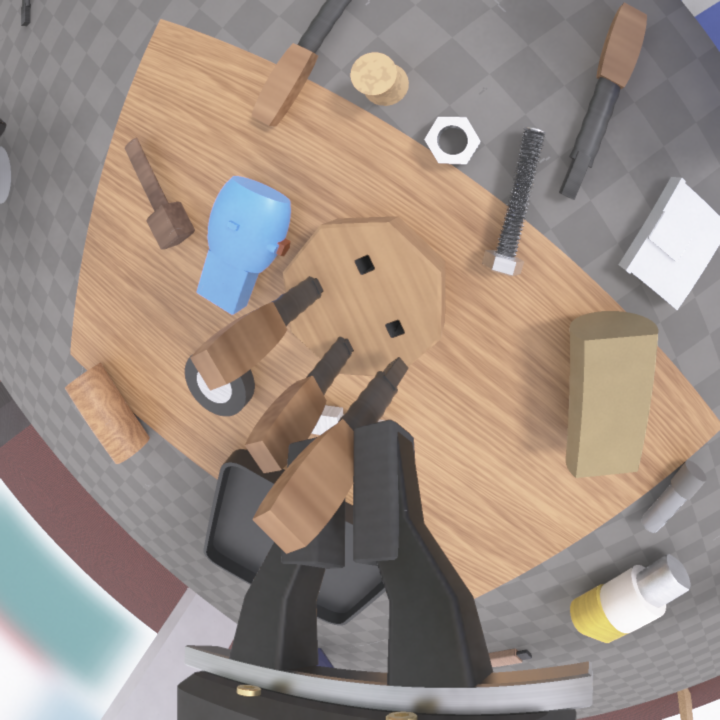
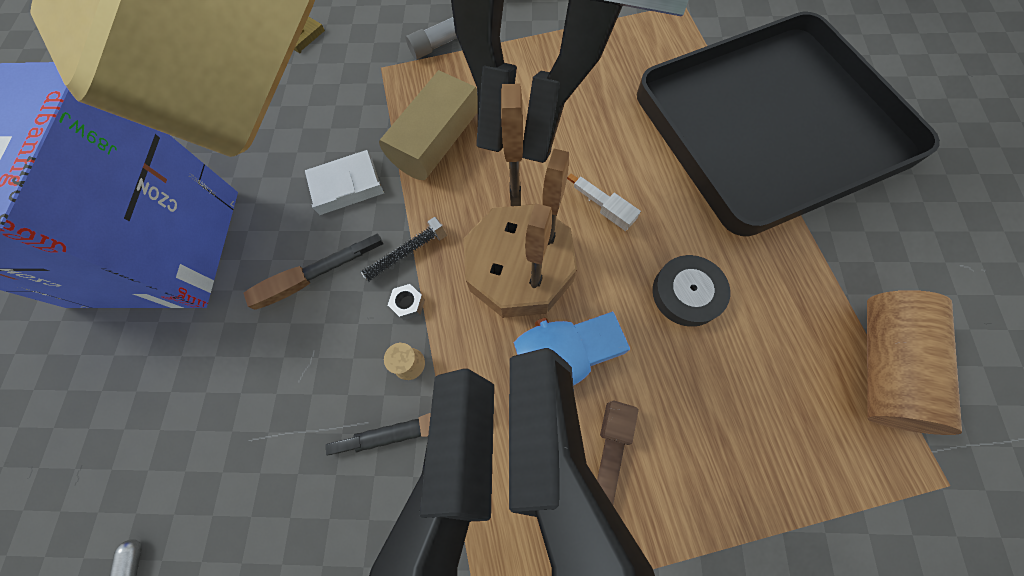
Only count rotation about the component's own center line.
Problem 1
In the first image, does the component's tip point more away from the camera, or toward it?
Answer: Away
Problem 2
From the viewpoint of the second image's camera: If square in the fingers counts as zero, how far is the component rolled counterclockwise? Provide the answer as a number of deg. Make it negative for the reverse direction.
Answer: 18
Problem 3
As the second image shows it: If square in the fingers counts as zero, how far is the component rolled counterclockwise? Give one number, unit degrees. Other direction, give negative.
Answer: 18
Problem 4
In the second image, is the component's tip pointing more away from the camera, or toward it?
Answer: Away
